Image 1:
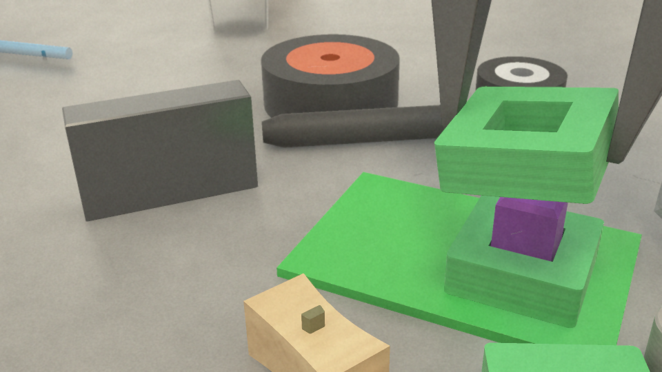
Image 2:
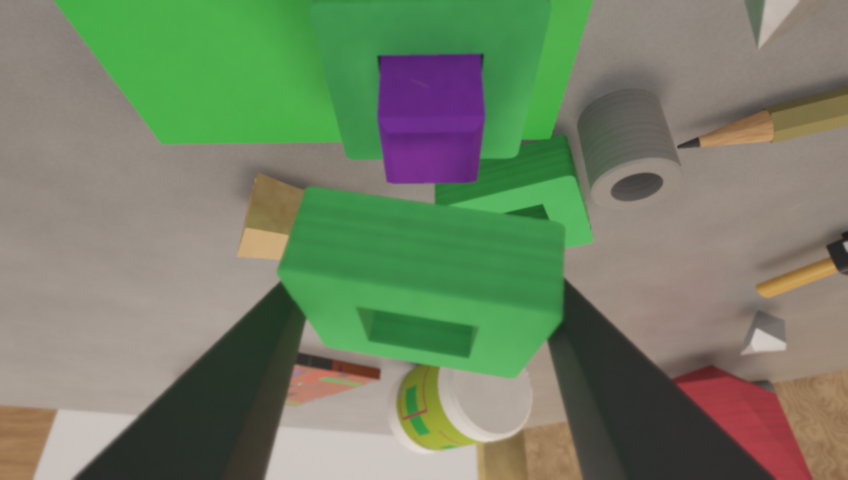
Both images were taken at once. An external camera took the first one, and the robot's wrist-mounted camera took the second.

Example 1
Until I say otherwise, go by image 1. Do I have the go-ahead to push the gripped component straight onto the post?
No. Swing the gripped component's back end 10 degrees right, pivoting on its leading end. Move the gripped component 1.8 mm right and 9.4 mm to the far side. Then push it straight on.
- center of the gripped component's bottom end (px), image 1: [531, 162]
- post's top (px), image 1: [534, 191]
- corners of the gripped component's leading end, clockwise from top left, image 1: [483, 129], [619, 134], [592, 205], [438, 192]
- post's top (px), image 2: [431, 159]
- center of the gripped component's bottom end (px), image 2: [431, 260]
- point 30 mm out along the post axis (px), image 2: [433, 336]
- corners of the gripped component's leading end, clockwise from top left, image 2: [302, 183], [568, 221], [520, 313], [342, 285]
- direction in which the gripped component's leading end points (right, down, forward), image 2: [0.17, -0.87, 0.46]
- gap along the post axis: 13.8 mm
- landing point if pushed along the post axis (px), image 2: [430, 193]
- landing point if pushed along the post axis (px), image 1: [524, 208]
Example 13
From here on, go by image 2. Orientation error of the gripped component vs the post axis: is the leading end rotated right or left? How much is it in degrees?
right, 10 degrees
